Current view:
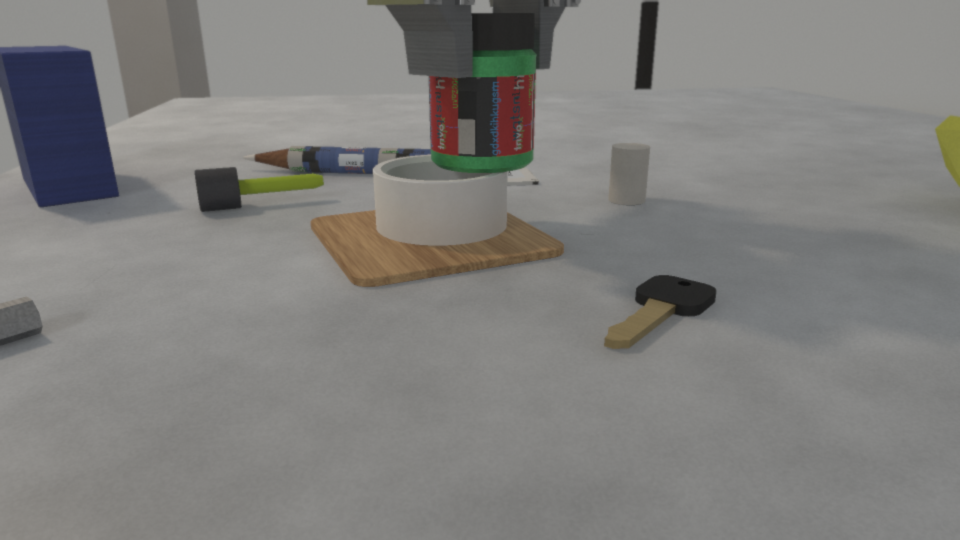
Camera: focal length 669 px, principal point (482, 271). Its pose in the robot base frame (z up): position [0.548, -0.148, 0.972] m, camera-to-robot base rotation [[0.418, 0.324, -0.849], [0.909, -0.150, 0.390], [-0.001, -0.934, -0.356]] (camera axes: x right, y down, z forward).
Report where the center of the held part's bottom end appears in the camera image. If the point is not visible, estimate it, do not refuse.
(482, 163)

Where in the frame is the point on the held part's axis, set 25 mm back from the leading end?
(482, 97)

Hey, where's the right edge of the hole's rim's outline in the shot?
(494, 166)

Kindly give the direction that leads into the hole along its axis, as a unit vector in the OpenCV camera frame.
[0.00, 0.93, 0.36]

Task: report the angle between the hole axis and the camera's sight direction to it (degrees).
78

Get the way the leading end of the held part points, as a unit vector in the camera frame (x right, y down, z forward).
[0.00, 0.93, 0.36]

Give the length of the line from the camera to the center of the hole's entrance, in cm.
25.8 cm

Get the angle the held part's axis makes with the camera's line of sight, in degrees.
78

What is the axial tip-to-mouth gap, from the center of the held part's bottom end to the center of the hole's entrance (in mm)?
0.1

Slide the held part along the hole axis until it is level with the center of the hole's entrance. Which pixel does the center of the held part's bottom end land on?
(482, 163)

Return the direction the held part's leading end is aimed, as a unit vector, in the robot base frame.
[0.00, 0.00, -1.00]

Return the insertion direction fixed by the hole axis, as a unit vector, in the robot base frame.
[0.00, 0.00, -1.00]

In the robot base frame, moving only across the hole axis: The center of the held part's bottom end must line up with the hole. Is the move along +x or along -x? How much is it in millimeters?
1.0 mm -x

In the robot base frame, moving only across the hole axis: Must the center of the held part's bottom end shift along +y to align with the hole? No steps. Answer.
no

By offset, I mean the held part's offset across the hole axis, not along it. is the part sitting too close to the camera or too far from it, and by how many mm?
too far from the camera, 5.7 mm

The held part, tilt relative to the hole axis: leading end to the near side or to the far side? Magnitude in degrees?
0°
